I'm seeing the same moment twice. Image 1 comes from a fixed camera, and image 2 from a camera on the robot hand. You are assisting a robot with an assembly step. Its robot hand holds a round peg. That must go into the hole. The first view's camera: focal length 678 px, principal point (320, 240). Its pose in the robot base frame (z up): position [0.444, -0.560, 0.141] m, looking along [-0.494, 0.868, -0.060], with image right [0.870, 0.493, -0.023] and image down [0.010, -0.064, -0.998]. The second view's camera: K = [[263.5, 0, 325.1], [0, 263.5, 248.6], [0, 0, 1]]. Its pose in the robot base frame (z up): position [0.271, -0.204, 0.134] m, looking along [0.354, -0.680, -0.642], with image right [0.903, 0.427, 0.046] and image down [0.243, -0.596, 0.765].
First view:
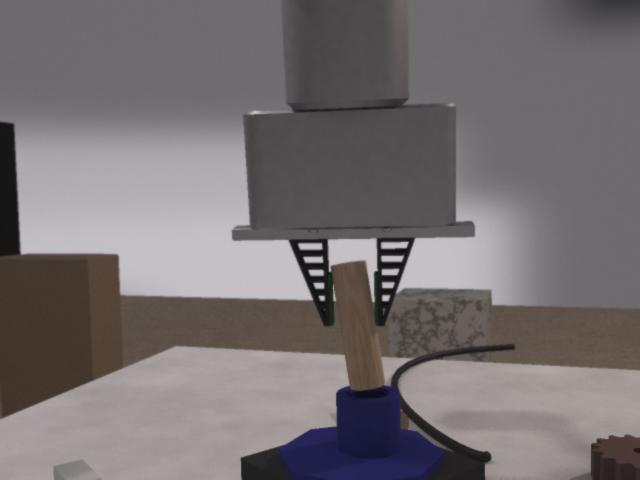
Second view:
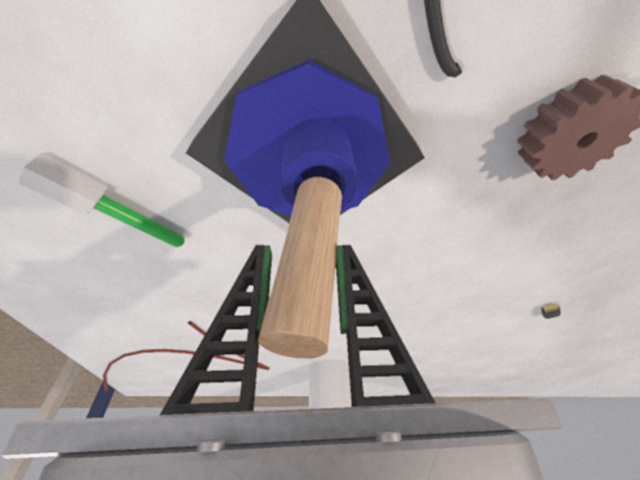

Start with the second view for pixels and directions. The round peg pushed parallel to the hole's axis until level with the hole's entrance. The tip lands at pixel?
(319, 190)
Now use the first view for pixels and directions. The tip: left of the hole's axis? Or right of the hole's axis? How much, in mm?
0 mm
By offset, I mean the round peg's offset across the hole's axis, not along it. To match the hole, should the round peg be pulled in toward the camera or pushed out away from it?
Pushed out
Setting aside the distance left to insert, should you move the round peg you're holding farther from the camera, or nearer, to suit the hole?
Farther
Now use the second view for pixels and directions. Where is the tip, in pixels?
(319, 196)
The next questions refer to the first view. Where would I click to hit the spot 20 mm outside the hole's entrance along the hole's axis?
(367, 352)
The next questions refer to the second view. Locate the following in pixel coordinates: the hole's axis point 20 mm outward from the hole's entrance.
(321, 222)
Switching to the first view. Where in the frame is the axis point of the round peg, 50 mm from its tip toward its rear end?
(351, 284)
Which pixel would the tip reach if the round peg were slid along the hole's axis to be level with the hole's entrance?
(367, 393)
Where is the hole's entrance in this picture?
(368, 392)
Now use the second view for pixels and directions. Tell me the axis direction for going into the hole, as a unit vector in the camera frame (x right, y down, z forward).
[-0.05, -0.77, 0.64]
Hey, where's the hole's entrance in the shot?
(319, 187)
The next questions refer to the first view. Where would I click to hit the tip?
(367, 385)
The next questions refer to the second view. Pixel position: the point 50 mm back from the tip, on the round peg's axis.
(299, 308)
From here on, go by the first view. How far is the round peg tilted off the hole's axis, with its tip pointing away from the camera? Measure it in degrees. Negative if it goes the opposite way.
-1
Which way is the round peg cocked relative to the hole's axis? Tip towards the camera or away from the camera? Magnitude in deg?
Towards, 1°
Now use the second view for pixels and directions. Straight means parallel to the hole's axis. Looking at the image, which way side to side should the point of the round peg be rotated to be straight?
Left
